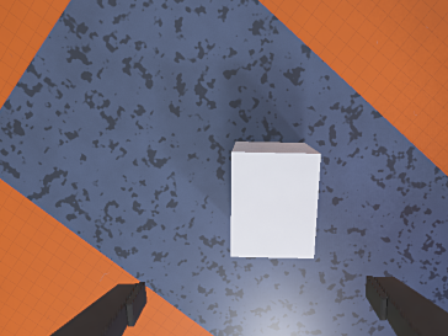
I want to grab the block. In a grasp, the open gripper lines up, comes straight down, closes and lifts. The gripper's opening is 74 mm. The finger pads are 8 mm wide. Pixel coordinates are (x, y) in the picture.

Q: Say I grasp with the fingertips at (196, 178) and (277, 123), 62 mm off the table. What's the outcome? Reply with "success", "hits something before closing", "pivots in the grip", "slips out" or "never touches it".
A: slips out
